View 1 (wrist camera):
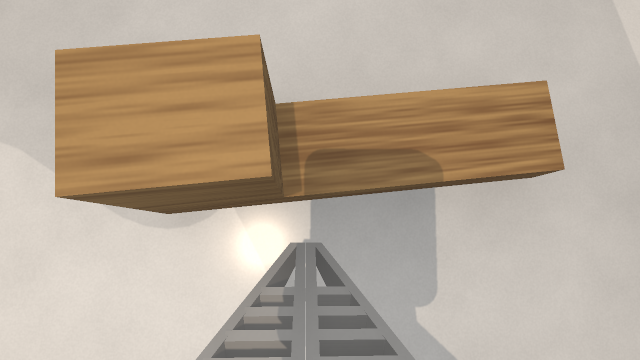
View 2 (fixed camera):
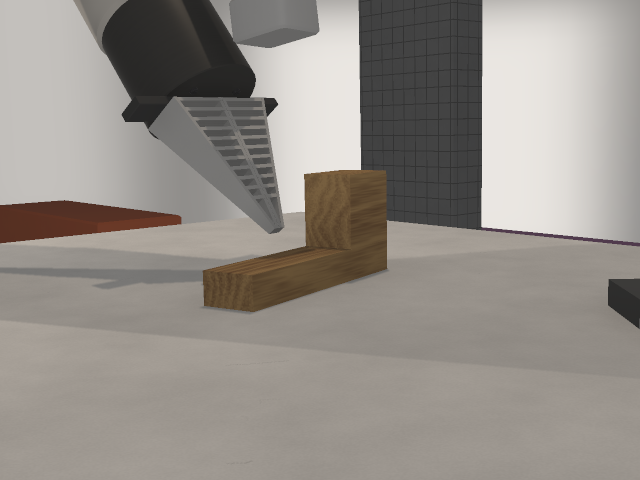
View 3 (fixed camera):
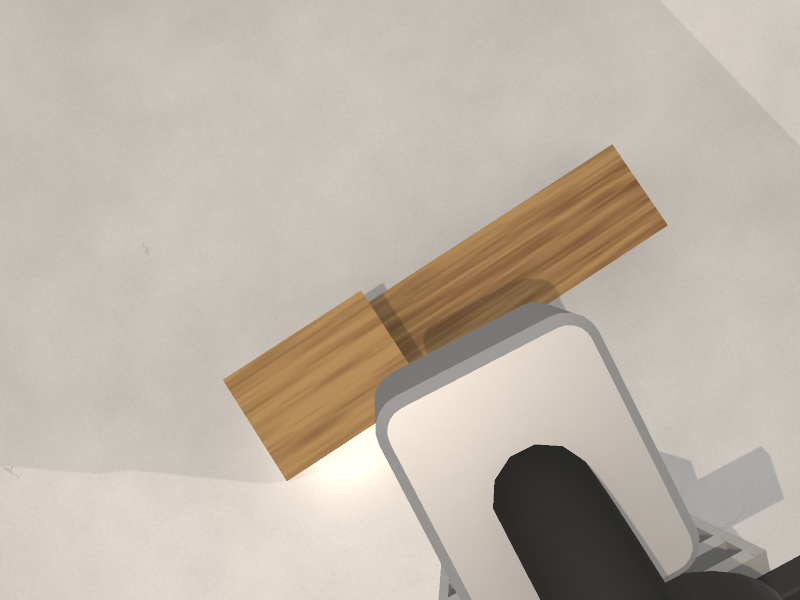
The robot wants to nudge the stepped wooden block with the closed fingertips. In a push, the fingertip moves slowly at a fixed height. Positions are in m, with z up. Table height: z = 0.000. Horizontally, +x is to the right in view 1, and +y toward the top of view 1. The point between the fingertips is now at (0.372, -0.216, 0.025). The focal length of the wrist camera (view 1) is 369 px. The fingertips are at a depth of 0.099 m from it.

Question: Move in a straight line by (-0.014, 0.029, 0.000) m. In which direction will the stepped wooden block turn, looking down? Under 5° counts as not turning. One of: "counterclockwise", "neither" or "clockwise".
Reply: clockwise

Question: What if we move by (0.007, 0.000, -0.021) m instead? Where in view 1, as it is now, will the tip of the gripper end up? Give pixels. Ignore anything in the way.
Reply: (327, 247)

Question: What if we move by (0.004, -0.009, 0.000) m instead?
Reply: (320, 286)

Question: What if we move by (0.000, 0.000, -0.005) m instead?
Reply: (305, 250)

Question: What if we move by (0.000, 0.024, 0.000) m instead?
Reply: (307, 164)
